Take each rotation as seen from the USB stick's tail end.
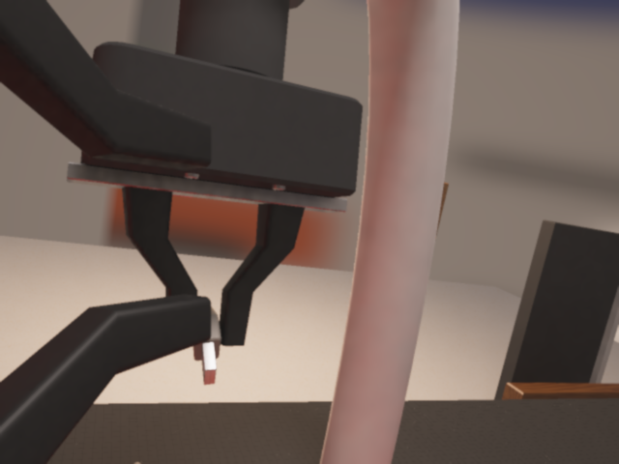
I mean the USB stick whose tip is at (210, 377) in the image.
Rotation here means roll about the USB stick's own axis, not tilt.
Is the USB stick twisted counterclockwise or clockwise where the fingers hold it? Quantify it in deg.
12° clockwise
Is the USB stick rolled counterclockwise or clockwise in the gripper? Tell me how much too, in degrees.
12° clockwise
